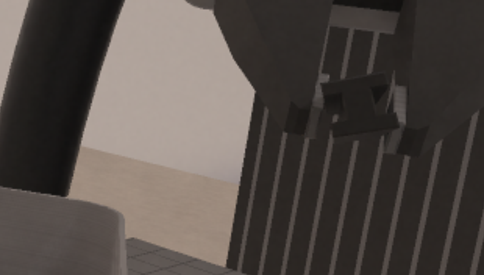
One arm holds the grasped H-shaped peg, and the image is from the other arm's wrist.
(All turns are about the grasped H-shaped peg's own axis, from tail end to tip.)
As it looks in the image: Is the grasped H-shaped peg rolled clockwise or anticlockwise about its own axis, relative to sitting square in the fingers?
Anticlockwise
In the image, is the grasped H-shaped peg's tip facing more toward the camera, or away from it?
Toward
